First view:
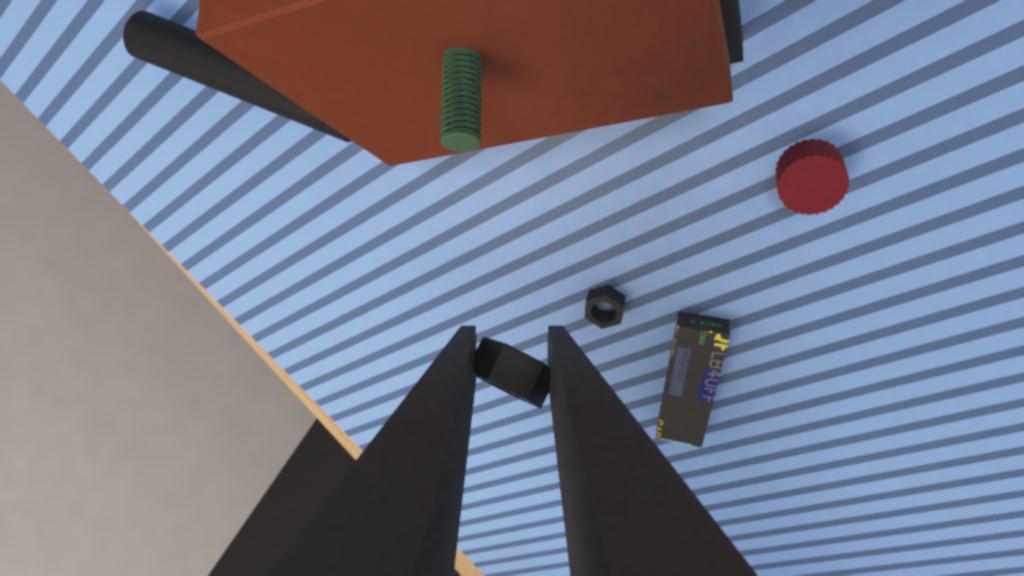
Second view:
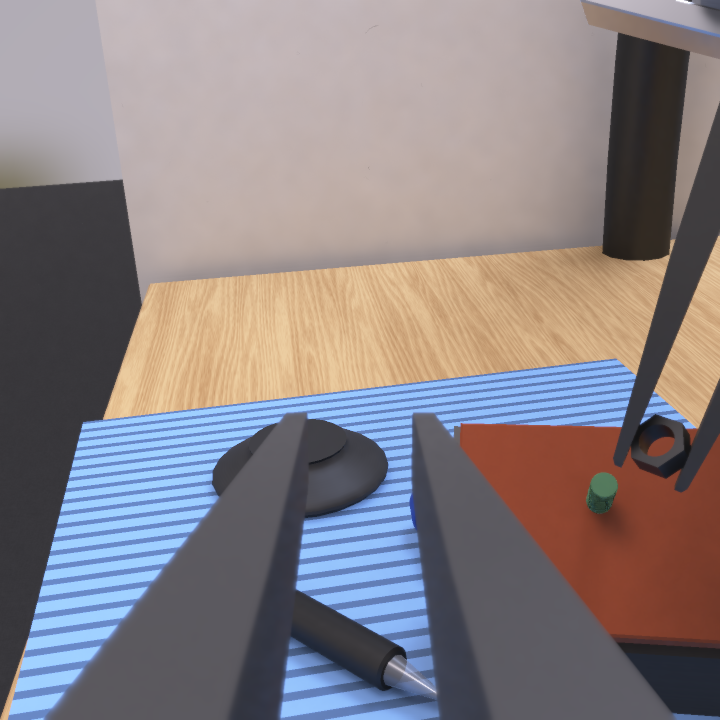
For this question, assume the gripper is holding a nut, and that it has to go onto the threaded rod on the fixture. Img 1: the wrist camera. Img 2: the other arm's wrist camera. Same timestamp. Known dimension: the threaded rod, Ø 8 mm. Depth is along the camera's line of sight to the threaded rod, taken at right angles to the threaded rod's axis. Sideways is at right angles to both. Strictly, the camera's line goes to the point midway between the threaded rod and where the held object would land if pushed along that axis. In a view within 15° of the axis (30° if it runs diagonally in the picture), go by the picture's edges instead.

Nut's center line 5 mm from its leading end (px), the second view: (658, 443)
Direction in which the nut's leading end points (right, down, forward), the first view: [0.45, -0.88, 0.19]
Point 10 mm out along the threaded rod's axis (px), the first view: (459, 192)
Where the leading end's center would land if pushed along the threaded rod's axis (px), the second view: (643, 497)
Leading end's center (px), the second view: (665, 452)
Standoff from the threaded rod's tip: 41.0 mm
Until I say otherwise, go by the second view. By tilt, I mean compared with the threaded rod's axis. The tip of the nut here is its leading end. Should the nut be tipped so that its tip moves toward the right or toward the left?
Its tip should move toward the left.
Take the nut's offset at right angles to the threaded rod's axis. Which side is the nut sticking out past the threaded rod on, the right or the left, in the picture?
right
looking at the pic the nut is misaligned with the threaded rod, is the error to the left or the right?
to the right
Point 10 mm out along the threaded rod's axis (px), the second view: (607, 474)
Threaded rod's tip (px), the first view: (460, 143)
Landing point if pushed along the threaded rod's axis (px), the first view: (519, 141)
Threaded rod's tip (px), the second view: (604, 484)
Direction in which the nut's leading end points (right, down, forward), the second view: [0.53, 0.51, 0.67]
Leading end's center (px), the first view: (520, 354)
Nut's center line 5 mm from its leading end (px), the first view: (508, 380)
